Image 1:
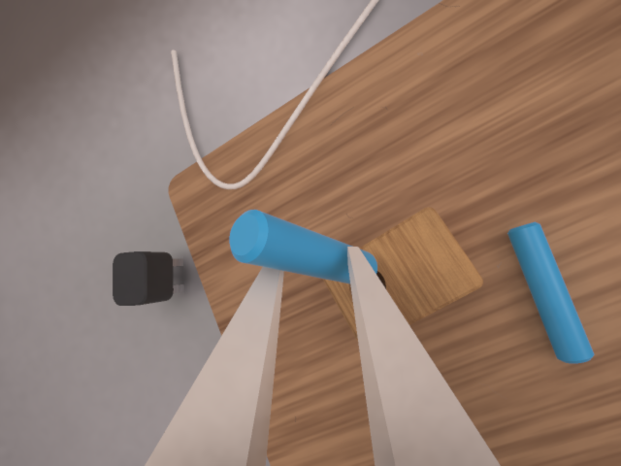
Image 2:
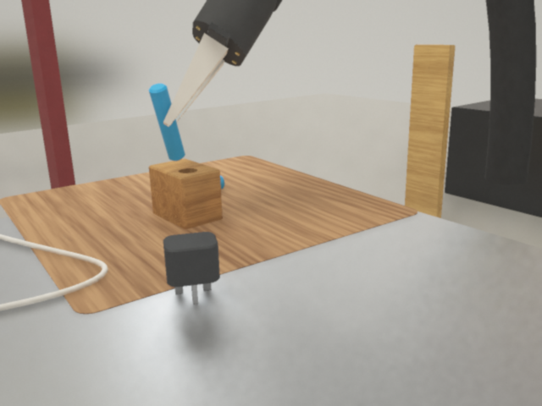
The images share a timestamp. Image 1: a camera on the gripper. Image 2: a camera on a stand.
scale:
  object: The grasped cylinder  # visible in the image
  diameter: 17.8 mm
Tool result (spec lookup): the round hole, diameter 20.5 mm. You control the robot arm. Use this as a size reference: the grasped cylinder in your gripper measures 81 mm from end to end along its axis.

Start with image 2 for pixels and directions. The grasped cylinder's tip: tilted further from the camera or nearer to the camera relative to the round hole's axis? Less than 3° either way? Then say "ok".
Further

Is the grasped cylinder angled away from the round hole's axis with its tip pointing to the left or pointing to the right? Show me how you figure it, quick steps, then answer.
Tip at [177, 157]
50 mm back along its center line: [165, 115]
If it were straight, that would be at [173, 109]
The difference has a component of 8.3 px to the left
At about 1.02 px/mm, that's 8.3 / 1.02 = 8.1 mm
Its back end leans asin(8.1 / 50) = 9° that way, so its tip points to the right
Answer: Right

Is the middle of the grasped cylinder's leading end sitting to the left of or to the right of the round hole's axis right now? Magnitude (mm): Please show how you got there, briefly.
Tip at [177, 157], round hole at [187, 170]
Gap along the axis ≈ 15.0 mm
Pushed straight in, it lands at [178, 171]
Its miss has a component of 9.5 px to the left
Scale that way ≈ 0.96 px/mm
Offset = 9.5 / 0.96 = 9.9 mm
Answer: 9.9 mm left

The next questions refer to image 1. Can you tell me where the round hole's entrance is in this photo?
[367, 286]

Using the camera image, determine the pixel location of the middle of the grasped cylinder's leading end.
[363, 268]

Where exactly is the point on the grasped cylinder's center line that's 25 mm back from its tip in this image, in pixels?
[337, 261]

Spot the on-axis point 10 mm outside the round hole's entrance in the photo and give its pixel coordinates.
[364, 287]

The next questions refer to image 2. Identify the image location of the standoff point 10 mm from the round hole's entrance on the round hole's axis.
[187, 161]

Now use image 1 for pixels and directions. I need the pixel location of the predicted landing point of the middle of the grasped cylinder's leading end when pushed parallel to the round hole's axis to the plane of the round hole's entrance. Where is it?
[367, 268]

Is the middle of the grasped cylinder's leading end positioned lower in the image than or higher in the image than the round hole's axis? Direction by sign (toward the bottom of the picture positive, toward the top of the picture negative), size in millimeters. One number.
-9.8

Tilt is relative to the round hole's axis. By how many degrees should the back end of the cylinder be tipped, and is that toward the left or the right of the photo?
19°, toward the right.
